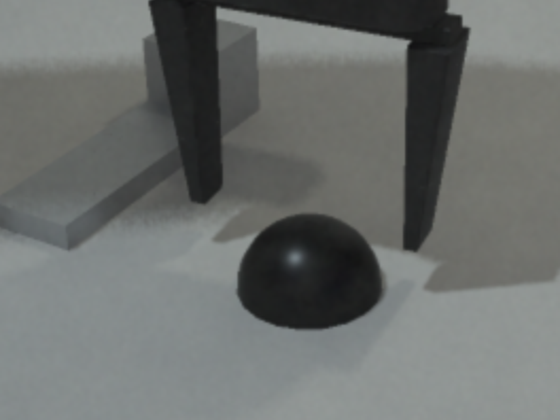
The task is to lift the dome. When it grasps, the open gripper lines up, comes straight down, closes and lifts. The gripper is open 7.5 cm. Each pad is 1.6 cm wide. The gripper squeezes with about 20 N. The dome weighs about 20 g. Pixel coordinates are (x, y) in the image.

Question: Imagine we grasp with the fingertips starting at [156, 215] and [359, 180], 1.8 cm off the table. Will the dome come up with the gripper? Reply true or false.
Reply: false
